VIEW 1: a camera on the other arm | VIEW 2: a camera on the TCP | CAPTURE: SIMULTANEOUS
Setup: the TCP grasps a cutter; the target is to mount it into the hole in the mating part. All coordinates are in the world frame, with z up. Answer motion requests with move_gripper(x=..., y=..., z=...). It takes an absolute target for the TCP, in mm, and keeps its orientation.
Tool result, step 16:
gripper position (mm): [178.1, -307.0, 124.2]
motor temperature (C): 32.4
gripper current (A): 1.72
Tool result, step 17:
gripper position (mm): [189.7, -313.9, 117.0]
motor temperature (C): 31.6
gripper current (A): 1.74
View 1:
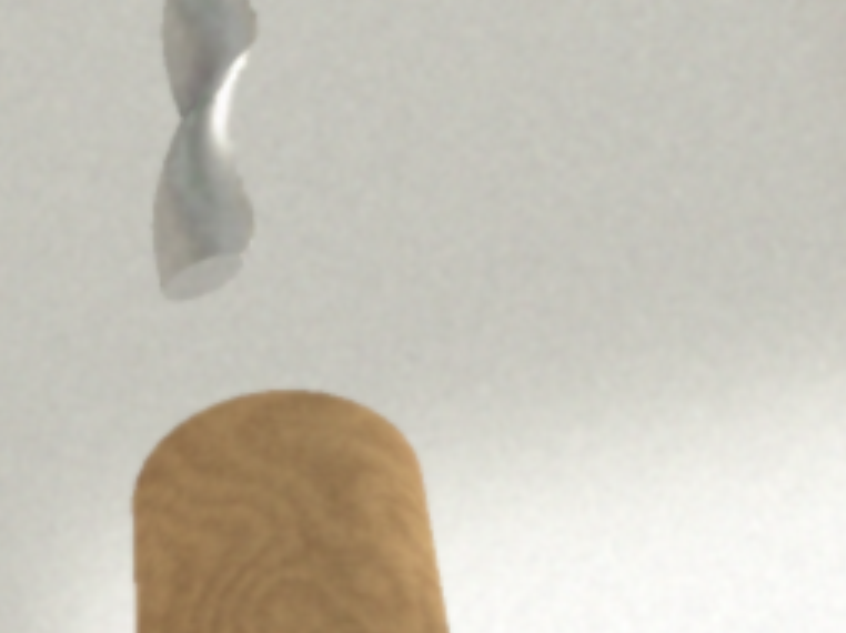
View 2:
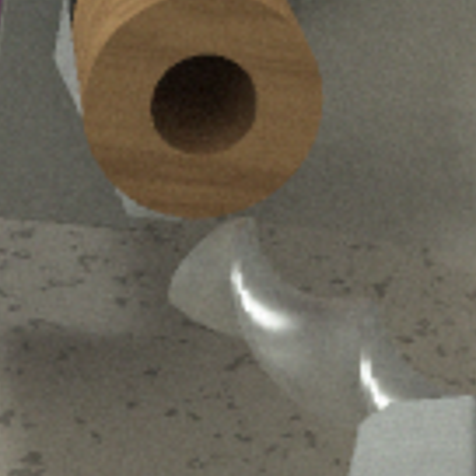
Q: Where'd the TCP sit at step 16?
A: [178.1, -307.0, 124.2]
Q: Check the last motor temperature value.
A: 31.6 C
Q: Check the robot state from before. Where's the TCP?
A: [189.7, -313.9, 117.0]
